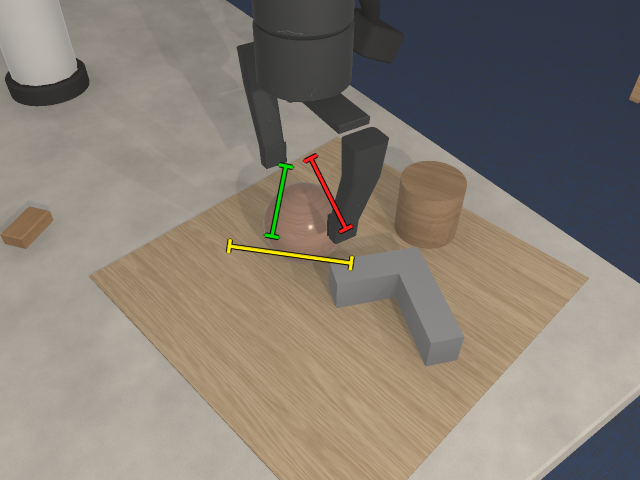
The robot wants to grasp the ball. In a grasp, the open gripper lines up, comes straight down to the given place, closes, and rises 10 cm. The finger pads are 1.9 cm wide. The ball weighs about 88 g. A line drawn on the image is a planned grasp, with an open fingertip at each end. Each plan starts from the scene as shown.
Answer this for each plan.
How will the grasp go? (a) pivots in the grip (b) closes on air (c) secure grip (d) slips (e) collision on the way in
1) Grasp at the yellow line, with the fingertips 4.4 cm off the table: b
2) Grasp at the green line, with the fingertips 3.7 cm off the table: e
